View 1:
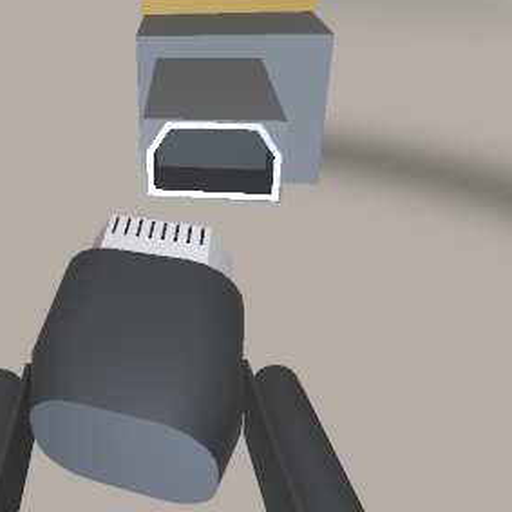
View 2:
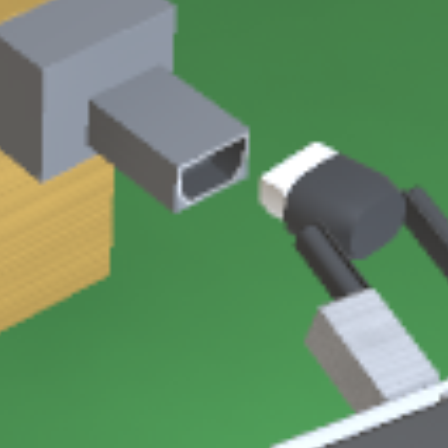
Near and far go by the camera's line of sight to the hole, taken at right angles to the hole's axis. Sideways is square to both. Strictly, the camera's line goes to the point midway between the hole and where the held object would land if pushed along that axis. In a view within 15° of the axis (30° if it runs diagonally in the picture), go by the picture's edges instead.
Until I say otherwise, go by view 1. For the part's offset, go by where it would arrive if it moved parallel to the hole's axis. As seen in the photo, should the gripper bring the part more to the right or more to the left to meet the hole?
It should bring it more to the right.
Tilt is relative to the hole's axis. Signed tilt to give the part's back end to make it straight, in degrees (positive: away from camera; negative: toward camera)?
-6°
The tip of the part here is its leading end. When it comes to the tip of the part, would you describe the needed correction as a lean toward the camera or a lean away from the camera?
Away
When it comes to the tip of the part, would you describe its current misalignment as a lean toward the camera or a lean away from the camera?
Toward
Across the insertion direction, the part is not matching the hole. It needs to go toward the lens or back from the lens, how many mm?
Toward the lens, 6.1 mm.
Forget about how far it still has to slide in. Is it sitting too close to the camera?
No
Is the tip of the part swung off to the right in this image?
Yes.
